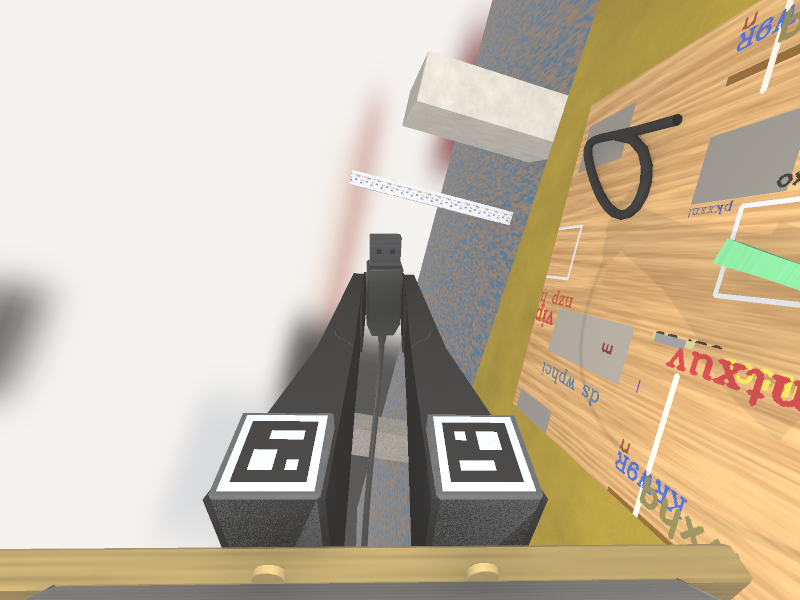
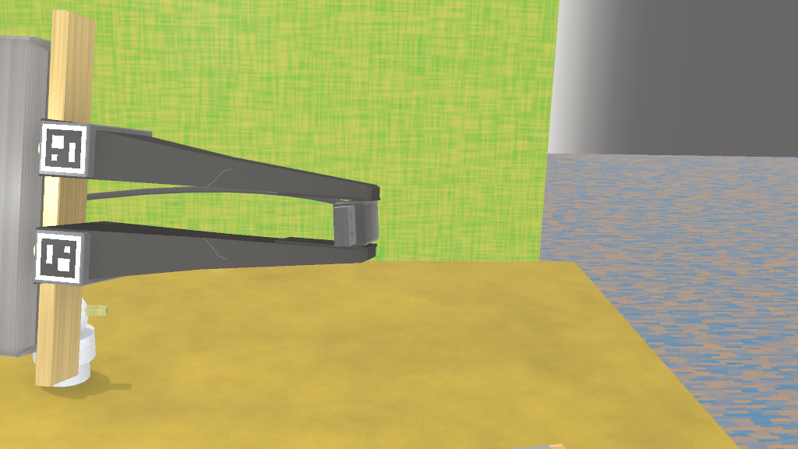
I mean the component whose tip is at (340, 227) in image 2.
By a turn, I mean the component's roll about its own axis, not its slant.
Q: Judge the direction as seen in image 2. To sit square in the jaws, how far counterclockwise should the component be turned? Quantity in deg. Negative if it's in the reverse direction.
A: -6
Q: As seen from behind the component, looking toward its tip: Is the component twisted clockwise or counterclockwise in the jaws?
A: Clockwise
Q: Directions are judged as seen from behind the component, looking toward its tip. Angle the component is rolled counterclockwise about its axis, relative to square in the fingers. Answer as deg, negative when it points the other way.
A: -6
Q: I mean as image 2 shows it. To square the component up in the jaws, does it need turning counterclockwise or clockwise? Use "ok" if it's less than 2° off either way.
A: Clockwise
